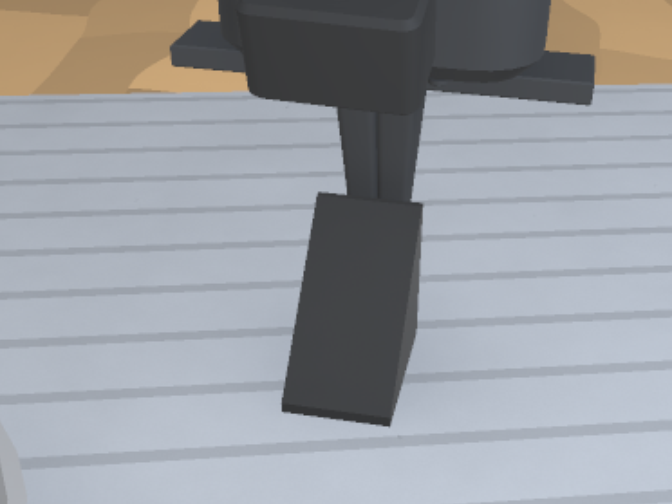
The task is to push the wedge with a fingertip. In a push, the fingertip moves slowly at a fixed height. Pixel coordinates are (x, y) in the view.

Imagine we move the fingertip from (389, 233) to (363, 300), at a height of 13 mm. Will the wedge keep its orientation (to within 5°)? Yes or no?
Yes
